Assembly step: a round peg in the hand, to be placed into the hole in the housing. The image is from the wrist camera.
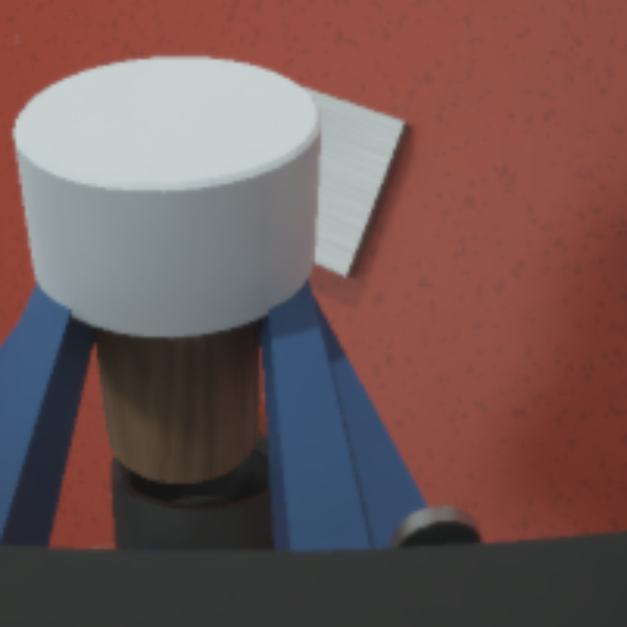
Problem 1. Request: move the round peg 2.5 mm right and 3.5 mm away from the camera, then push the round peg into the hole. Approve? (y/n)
No. Tilt the round peg's rear end 20 degrees away from the camera, pivoting on its tip. Then make that move, and push it straight in.
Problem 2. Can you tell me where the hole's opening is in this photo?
(202, 464)
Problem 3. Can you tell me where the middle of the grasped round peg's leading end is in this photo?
(183, 427)
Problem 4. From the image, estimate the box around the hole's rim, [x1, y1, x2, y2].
[128, 432, 276, 500]
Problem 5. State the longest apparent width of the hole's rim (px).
148
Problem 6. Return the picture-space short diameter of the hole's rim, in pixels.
67
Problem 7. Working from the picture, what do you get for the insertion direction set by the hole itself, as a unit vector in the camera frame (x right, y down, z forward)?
[0.01, 0.97, 0.22]
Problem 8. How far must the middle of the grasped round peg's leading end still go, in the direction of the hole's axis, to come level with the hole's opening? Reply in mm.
7.2 mm
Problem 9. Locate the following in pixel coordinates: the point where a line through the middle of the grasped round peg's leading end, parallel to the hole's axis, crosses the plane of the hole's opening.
(184, 476)
